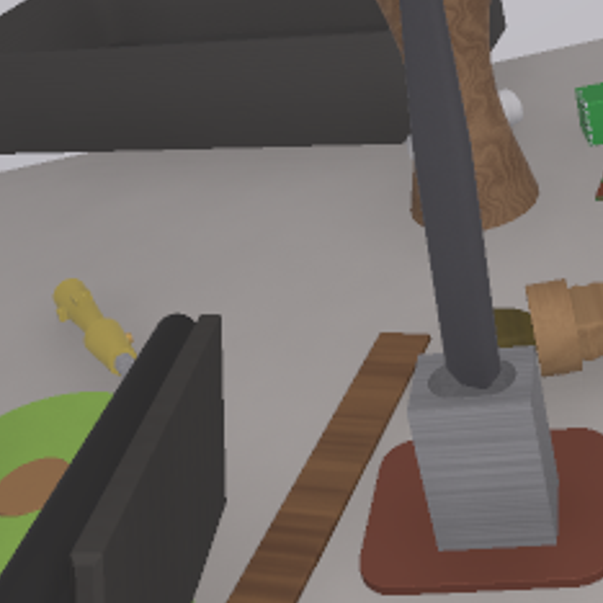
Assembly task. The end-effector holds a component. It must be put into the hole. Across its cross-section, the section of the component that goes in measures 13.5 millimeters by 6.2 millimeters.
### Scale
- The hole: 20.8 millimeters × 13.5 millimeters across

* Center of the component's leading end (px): [475, 382]
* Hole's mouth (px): [472, 378]
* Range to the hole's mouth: 28.7 cm
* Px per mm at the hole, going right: 4.3

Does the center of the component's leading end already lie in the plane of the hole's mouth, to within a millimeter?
Yes
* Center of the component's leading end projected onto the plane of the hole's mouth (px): [475, 383]

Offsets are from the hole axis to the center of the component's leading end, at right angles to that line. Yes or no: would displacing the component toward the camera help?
No

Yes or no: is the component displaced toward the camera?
Yes

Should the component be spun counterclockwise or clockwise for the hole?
Counterclockwise

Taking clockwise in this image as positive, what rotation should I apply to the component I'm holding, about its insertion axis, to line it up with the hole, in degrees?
-21°

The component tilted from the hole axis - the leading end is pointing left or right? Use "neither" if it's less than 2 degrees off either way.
Left

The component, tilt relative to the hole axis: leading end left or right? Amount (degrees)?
3 degrees left
